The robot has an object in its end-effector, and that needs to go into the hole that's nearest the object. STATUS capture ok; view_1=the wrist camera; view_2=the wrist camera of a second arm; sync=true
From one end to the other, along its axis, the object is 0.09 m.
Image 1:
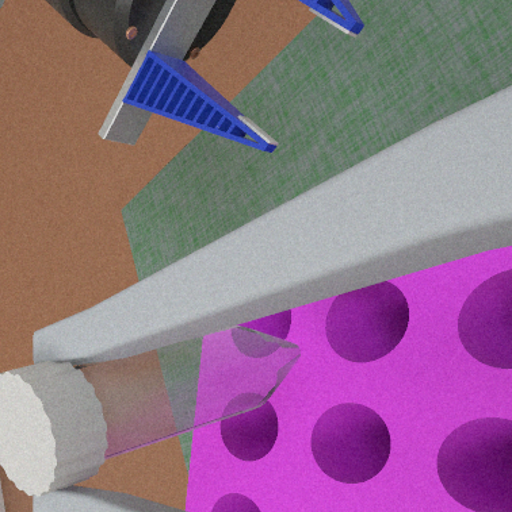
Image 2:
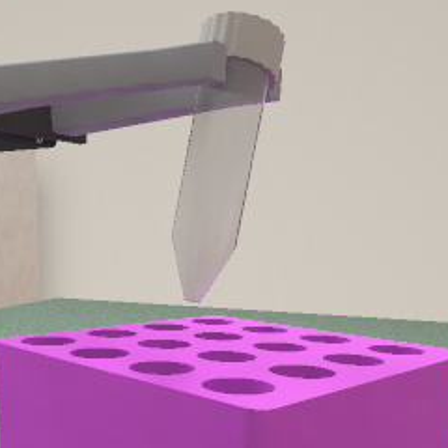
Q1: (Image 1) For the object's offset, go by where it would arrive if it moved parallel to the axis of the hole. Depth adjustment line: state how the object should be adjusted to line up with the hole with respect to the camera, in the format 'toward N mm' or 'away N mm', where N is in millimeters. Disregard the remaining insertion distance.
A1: toward 3.5 mm
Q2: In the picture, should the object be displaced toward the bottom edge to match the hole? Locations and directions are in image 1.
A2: No
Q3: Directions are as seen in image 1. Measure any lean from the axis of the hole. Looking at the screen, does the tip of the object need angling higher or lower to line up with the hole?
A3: Lower
